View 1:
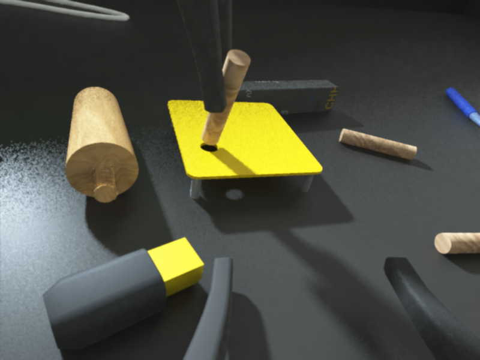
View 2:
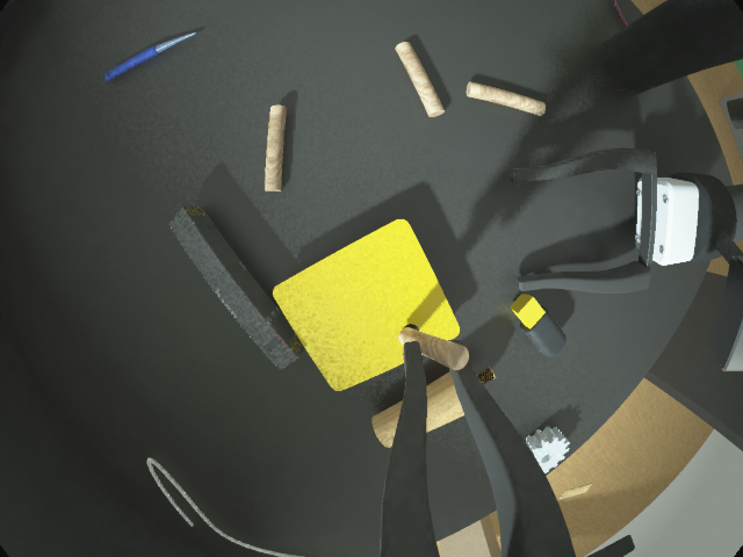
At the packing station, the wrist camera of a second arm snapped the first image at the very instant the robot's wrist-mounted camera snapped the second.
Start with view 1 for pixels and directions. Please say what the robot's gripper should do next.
Swing the grasped peg's back end 8 deg left and 19 deg to the far side, pivoting on its tip. Move the grasped peg 3 mm to the near side. Then push it straight in.
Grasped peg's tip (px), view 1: (210, 138)
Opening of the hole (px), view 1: (209, 146)
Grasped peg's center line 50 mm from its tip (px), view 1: (236, 64)
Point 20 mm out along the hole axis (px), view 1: (213, 113)
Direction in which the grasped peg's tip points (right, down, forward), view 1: [-0.29, 0.53, 0.80]
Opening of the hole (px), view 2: (410, 332)
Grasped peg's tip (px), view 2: (406, 336)
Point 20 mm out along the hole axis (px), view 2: (414, 346)
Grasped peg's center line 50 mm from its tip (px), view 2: (453, 355)
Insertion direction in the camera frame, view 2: [0.02, -0.19, 0.98]
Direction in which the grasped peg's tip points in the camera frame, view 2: [-0.26, 0.03, 0.96]
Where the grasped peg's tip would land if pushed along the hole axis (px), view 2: (406, 333)
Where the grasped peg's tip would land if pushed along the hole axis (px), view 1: (209, 144)
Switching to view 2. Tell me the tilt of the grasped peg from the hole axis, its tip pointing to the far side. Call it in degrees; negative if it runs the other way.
7
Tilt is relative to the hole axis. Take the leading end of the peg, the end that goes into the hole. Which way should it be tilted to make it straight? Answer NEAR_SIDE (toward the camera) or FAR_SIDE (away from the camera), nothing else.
NEAR_SIDE
